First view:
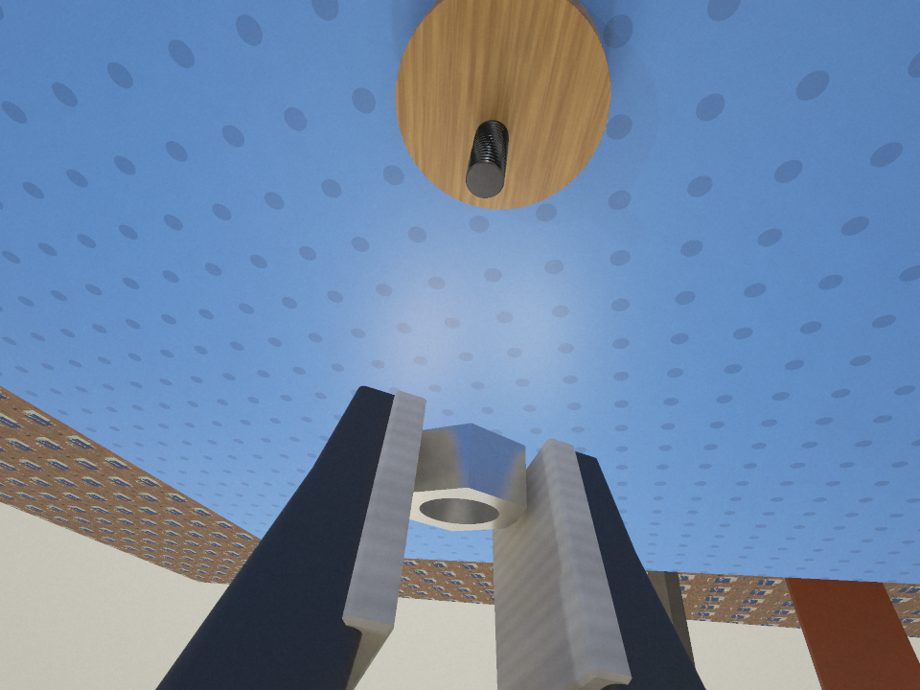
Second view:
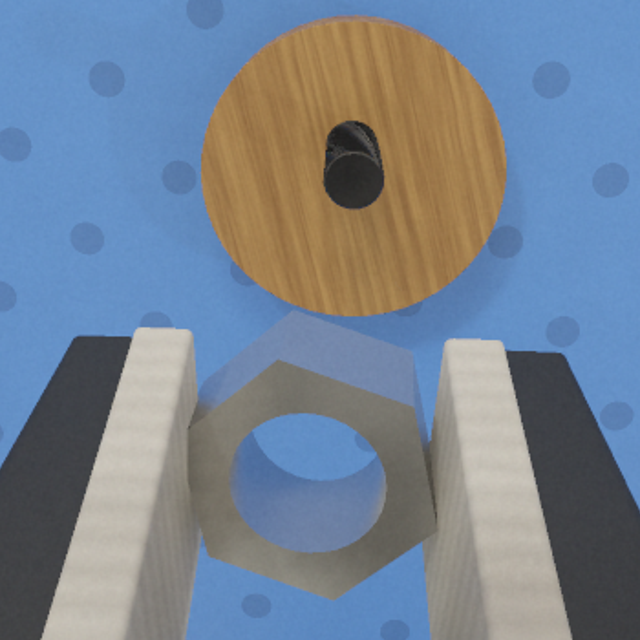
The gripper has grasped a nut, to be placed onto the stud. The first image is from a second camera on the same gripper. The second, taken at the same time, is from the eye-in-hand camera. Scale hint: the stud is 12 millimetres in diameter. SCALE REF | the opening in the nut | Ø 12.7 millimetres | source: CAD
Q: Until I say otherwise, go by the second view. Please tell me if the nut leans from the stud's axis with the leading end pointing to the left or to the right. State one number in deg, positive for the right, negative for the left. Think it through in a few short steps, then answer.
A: Leading end at (318, 419)
10 mm back along its center line: (307, 483)
If it were straight, that would be at (315, 487)
The difference has a component of 7.9 px to the left
At about 12.43 px/mm, that's 7.9 / 12.43 = 0.6 mm
Its tail end leans asin(0.6 / 10) = 3° that way, so its leading end points to the right
Answer: 3

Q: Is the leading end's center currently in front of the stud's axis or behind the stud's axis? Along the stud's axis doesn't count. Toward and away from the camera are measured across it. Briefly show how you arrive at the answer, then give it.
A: The second view: leading end at (318, 419), stud at (353, 181)
The first view: leading end at (463, 451), stud at (484, 181)
Let g be the gap along the axis, d the offset away from the second view's camera, and s the offset to the right in the second view
s ≈ -4.4 mm
In the second view it looks 21.7 mm out along the axis: 0.27 g + 0.96 d + 0.05 s = 21.7
In the first view it looks 43.7 mm out along the axis: 0.48 g - 0.86 d - 0.17 s = 43.7
Solving: g = 86.7 mm, d = -1.6 mm
Answer: In front

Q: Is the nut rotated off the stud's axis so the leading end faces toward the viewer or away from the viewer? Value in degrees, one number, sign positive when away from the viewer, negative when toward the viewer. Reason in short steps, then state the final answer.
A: Leading end at (318, 419)
10 mm back along its center line: (307, 483)
If it were straight, that would be at (315, 487)
The difference has a component of 3.7 px toward the viewer
At about 10.65 px/mm, that's 3.7 / 10.65 = 0.3 mm
Its tail end leans asin(0.3 / 10) = 2° that way, so its leading end points away from the viewer
Answer: 2
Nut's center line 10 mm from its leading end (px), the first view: (459, 510)
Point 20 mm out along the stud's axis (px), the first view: (478, 218)
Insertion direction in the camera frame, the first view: [0.12, -0.75, 0.65]
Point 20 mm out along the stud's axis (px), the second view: (355, 213)
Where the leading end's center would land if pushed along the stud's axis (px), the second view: (330, 172)
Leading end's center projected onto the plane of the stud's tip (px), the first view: (496, 191)

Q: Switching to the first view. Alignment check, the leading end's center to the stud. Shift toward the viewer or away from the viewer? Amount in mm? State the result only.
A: 2.7 mm toward

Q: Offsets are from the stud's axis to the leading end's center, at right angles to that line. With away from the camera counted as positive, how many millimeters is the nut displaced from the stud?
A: 2.7 mm
